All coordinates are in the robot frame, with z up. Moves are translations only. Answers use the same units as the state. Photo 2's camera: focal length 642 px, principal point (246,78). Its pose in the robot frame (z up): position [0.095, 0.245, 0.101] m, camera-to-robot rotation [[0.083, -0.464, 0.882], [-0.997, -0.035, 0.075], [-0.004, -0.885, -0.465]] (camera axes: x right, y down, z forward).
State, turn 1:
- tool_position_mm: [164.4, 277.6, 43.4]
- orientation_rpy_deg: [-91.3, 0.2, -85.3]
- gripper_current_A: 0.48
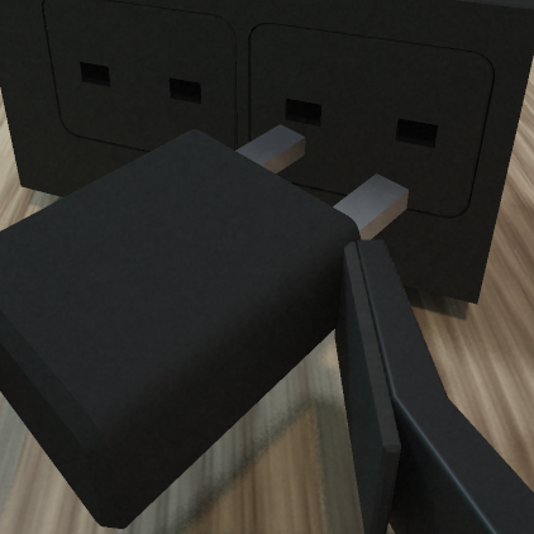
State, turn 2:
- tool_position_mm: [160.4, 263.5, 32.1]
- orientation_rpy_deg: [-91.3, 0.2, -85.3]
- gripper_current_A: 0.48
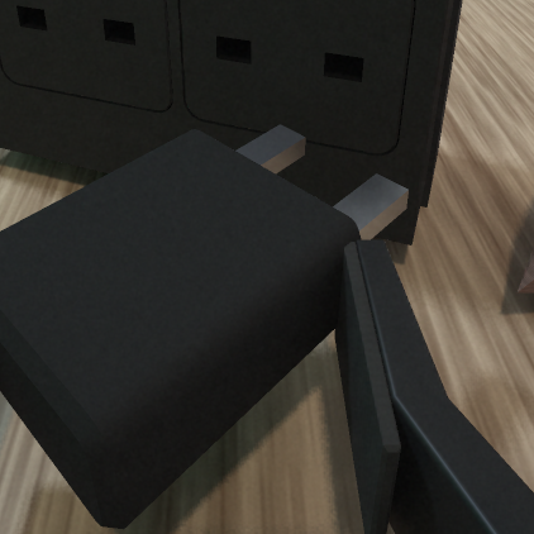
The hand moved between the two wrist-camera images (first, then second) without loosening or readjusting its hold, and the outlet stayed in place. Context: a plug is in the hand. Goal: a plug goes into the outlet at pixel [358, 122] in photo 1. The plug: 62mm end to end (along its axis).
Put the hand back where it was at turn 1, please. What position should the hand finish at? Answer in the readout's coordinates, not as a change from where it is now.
[164.4, 277.6, 43.4]
